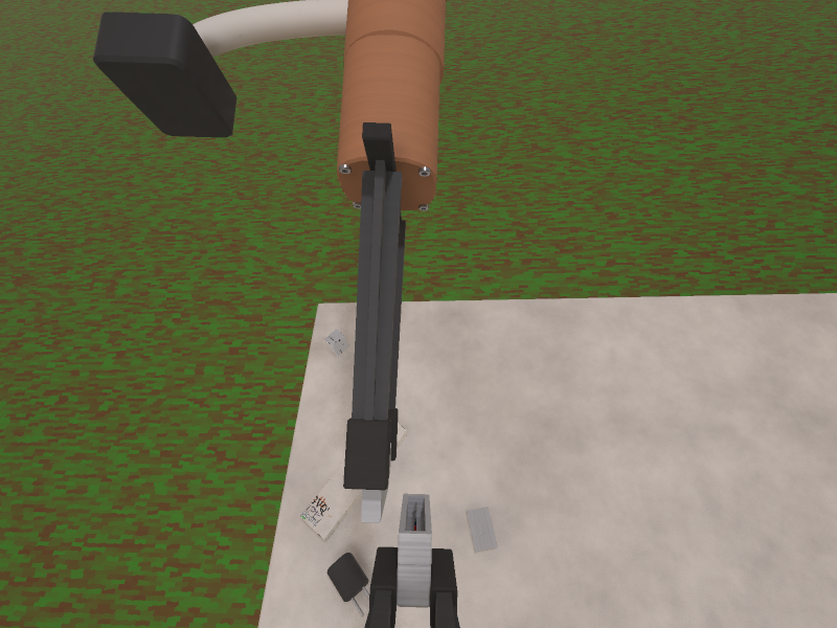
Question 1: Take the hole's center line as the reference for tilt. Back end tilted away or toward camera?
toward
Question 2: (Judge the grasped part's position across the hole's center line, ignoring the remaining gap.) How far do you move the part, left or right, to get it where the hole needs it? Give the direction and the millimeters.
15.6 mm right
